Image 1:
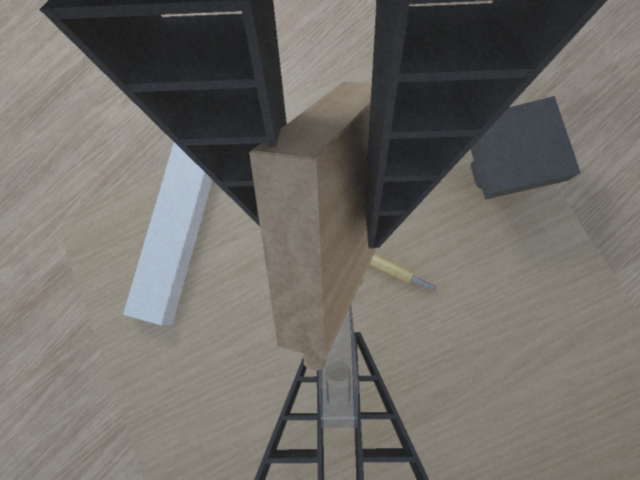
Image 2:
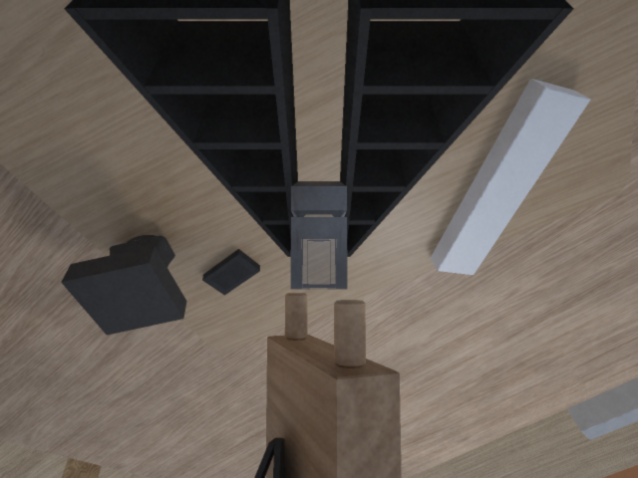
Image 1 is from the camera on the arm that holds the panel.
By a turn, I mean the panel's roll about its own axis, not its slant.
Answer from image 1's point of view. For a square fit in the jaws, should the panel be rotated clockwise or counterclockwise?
Counterclockwise
